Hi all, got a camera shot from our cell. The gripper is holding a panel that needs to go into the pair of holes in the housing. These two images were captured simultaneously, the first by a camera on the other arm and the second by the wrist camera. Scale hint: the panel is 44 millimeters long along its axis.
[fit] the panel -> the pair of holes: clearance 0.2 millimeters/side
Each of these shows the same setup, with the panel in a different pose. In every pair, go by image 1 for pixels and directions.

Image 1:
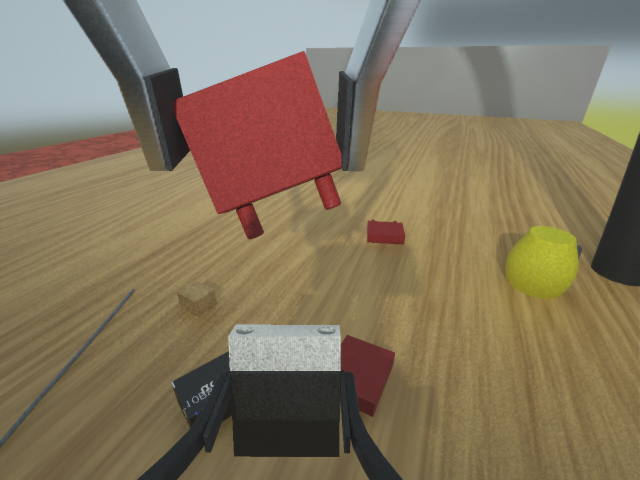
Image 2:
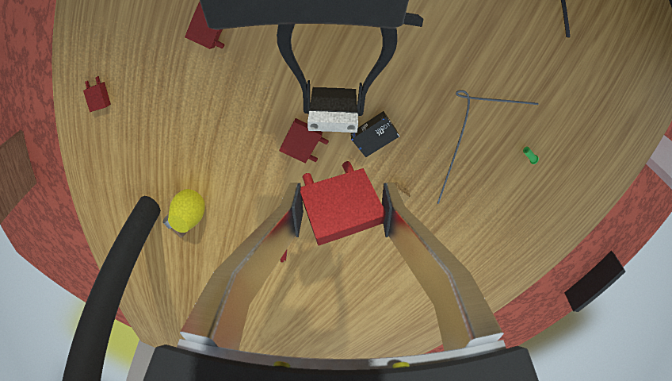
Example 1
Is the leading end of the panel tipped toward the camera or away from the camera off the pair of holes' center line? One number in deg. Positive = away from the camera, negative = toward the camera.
-2.1
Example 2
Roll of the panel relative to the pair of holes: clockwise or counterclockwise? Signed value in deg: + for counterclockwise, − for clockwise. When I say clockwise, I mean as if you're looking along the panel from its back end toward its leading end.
+3.6
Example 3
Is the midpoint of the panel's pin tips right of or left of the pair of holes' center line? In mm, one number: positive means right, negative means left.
+3.4
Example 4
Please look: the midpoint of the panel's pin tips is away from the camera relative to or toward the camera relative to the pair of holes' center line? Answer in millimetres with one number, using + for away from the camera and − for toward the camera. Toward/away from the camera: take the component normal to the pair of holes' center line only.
+3.3
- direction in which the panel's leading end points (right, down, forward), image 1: [0.35, 0.92, 0.15]
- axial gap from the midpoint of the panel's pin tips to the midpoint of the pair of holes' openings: 34.6 mm

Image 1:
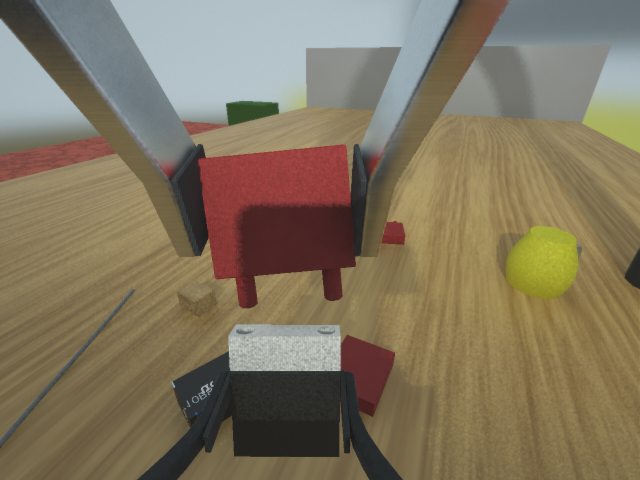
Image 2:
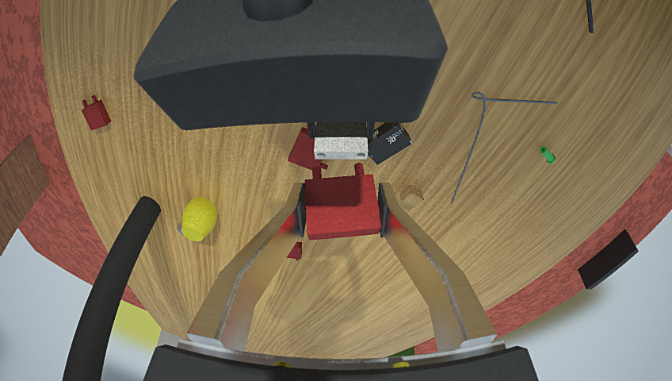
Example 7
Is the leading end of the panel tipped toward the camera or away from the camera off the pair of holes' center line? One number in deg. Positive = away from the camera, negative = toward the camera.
-0.7
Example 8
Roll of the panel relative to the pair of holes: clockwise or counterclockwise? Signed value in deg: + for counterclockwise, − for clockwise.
0.0
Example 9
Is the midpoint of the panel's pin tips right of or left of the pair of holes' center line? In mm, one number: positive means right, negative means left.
+1.8
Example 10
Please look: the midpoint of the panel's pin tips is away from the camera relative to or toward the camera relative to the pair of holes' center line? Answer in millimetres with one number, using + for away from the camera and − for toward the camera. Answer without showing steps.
-3.8
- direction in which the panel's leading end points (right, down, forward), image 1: [0.09, 0.98, 0.15]
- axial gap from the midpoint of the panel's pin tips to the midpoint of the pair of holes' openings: 10.8 mm

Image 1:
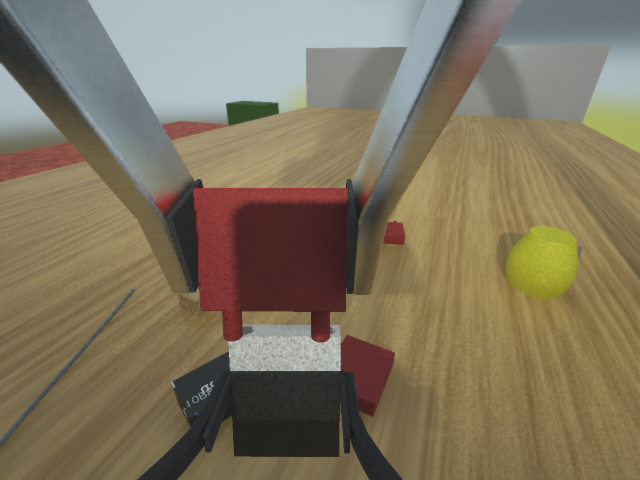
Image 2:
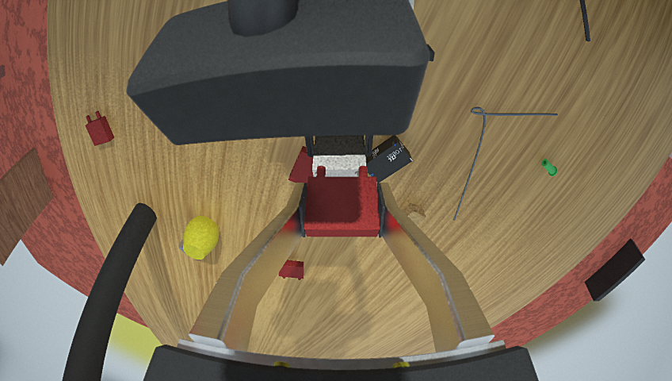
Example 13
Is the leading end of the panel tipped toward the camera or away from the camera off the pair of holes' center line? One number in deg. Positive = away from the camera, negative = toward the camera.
0.0
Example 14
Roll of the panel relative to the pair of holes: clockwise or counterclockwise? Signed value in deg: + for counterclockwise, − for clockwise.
-1.1
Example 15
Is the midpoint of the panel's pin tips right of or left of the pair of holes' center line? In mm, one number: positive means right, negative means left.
-2.9
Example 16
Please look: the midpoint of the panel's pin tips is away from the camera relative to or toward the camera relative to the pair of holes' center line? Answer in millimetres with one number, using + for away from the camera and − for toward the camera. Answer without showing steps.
-7.4
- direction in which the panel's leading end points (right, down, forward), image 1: [0.00, 0.99, 0.16]
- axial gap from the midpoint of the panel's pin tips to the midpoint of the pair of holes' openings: 1.0 mm

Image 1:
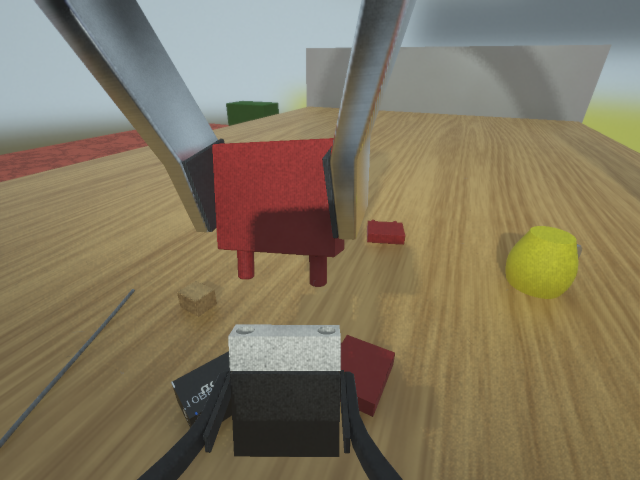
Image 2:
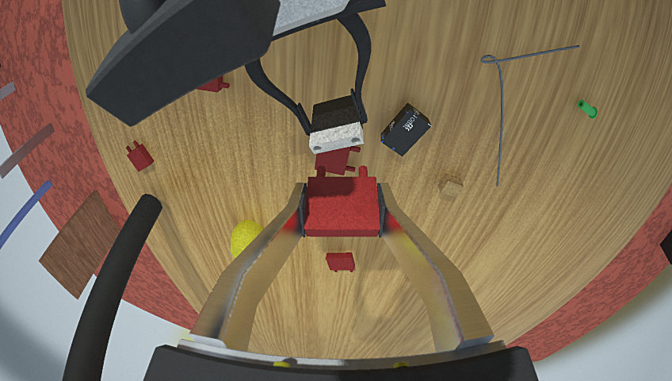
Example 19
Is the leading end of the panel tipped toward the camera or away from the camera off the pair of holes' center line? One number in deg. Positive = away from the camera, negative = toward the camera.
0.0
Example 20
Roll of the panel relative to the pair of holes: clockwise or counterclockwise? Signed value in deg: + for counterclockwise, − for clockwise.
-17.9
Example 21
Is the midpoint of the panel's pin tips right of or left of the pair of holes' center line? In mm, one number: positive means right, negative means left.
-1.3
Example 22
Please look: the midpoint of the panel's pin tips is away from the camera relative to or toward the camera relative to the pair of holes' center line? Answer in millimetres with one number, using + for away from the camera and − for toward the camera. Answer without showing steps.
+6.0
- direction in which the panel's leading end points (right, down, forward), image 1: [0.00, 0.99, 0.16]
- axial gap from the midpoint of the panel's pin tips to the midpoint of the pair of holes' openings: 14.6 mm

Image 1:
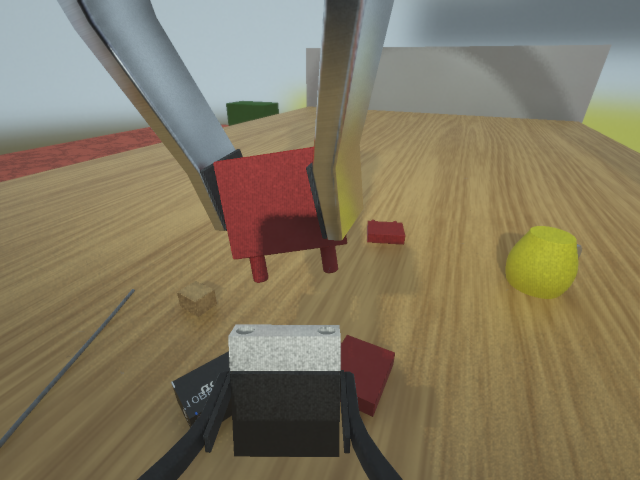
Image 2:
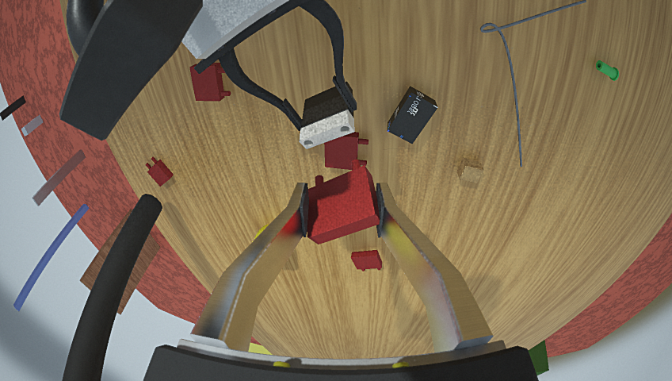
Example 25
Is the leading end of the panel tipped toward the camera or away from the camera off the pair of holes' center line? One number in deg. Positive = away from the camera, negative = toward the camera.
+1.9
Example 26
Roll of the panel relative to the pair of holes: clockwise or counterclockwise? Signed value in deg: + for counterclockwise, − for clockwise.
-0.5
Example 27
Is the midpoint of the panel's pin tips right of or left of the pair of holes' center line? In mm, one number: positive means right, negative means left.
+3.7
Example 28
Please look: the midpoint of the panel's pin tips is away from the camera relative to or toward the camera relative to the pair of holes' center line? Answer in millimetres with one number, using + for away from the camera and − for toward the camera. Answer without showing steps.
+17.5
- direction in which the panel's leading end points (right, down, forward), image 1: [0.14, 0.97, 0.20]
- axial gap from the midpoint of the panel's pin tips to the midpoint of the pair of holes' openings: 13.1 mm
